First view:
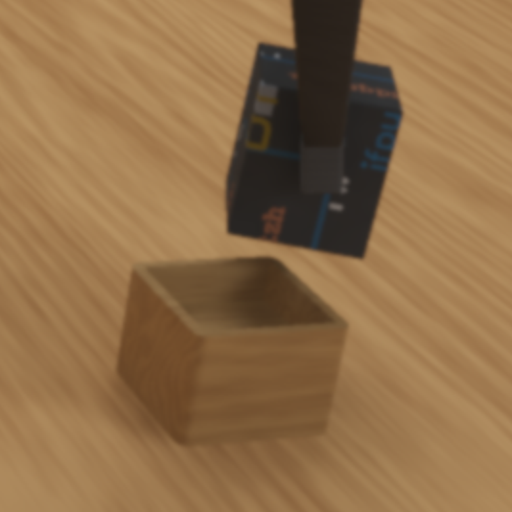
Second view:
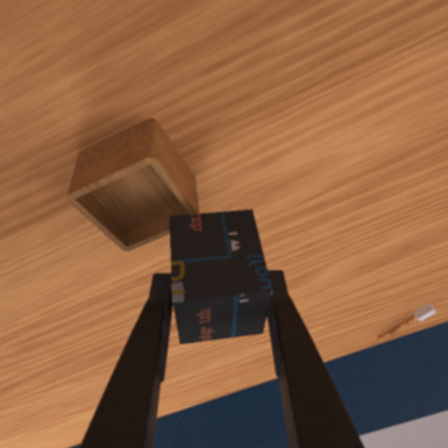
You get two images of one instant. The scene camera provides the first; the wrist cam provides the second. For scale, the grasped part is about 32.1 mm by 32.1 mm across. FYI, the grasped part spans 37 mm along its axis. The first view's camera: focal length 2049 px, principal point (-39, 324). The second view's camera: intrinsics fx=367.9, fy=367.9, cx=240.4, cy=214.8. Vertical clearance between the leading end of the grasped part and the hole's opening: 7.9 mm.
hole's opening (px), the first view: (238, 294)
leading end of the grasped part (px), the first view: (291, 221)
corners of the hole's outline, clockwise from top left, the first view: (143, 267), (270, 260), (336, 322), (204, 331)
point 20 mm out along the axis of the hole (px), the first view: (253, 213)
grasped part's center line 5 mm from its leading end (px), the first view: (296, 202)
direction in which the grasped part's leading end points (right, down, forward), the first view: [-0.16, 0.89, 0.44]
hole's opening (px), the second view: (137, 209)
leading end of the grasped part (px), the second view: (211, 237)
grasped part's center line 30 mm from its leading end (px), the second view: (220, 301)
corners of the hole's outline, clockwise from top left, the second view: (74, 199), (150, 163), (193, 219), (126, 247)
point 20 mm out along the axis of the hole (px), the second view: (135, 247)
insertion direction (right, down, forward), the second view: [-0.16, -0.70, 0.70]
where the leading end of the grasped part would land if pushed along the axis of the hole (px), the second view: (209, 224)
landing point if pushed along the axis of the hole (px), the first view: (286, 252)

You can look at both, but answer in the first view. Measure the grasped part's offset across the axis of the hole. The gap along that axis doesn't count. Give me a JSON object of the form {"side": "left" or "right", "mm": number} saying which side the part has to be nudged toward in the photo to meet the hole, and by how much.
{"side": "left", "mm": 8.9}

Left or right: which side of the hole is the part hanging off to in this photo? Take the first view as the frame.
right

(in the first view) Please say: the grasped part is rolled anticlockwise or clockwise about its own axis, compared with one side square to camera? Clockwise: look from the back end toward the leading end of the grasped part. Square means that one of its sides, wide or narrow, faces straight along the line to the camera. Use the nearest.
anticlockwise

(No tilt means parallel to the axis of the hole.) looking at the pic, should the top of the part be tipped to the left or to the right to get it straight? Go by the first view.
left

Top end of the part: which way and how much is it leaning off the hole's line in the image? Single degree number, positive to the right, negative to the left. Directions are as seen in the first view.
3°

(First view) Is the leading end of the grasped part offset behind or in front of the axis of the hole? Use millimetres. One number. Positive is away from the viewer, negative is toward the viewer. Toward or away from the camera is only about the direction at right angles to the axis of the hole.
29.6

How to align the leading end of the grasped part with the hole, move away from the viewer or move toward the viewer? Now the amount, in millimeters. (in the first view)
toward, 29.6 mm

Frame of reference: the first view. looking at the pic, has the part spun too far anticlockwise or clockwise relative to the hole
clockwise
